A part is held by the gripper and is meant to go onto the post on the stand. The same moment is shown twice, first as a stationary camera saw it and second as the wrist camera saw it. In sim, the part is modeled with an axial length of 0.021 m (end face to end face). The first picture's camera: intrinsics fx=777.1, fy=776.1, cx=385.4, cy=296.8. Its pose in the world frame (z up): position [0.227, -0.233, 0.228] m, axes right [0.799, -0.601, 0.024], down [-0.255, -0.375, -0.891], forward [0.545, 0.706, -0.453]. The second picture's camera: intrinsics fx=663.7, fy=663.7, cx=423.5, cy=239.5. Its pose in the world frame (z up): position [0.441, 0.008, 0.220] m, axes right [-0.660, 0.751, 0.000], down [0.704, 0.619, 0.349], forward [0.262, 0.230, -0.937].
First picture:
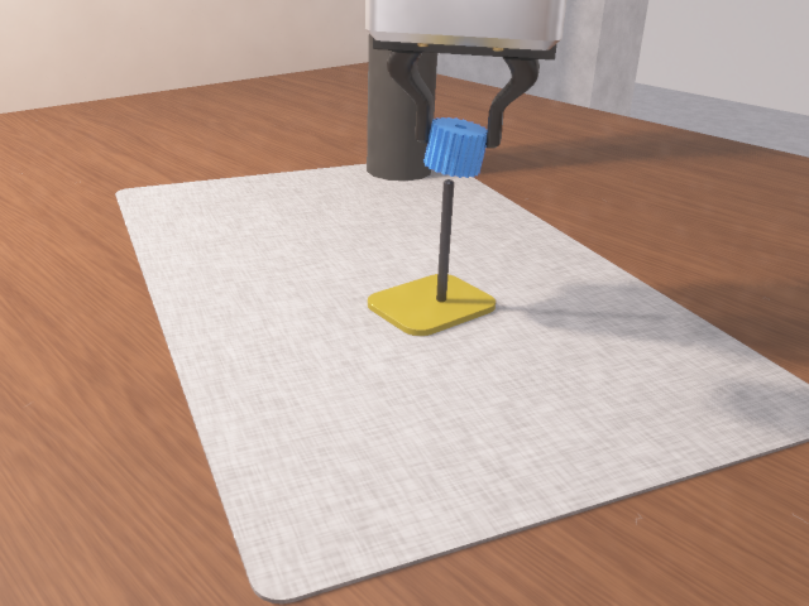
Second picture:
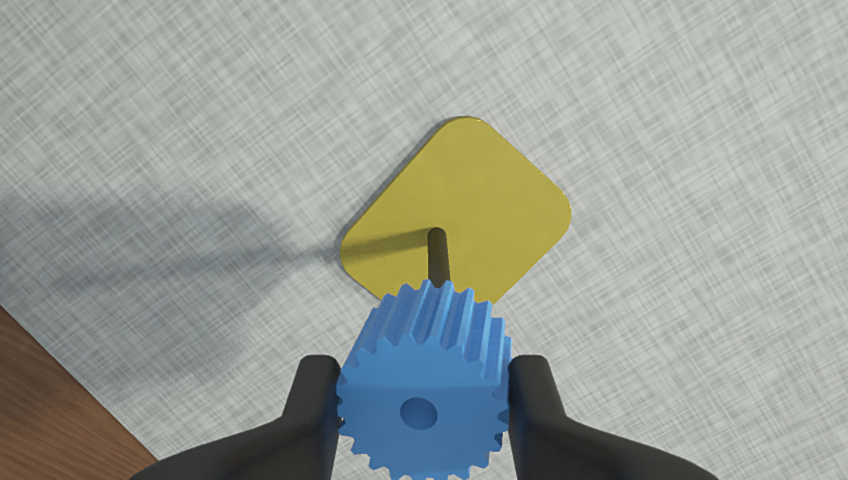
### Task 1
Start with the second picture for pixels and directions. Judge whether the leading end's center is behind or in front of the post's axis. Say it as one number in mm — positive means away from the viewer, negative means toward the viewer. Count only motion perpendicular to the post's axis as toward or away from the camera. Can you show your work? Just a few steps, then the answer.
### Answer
The second picture: leading end at (436, 348), post at (443, 351)
The first picture: leading end at (451, 167), post at (448, 180)
Let g be the gap along the axis, d the offset away from the second picture's camera, and s the offset to the right in the second picture
s ≈ -1.3 mm
In the second picture it looks -0.6 mm out along the axis: 0.5 g + 0.87 d + 0.01 s = -0.6
In the first picture it looks 6.8 mm out along the axis: 0.95 g + 0.31 d + 0.02 s = 6.8
Solving: g = 9.1 mm, d = -5.9 mm
So: -5.9
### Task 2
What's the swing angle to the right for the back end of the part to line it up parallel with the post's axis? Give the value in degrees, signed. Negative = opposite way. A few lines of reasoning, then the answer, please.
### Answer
Leading end at (436, 348)
20 mm back along its center line: (420, 408)
If it were straight, that would be at (438, 409)
The difference has a component of 18.6 px to the left
At about 6.1 px/mm, that's 18.6 / 6.1 = 3.0 mm
Its back end leans asin(3.0 / 20) = 9° that way, so its leading end points to the right
So: +9
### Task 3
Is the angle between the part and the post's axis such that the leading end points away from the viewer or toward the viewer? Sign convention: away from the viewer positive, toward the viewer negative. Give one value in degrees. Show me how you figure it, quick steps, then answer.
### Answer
If it were straight, the part would be seen about 30° from end-on
It's seen about 30° from end-on
Its back end leans 30 - 30 = 0°
So: 0
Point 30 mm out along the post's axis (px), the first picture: (452, 123)
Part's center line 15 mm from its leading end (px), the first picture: (458, 139)
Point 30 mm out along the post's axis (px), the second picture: (448, 442)
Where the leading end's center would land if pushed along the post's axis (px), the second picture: (435, 326)
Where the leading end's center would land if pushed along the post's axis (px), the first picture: (450, 184)
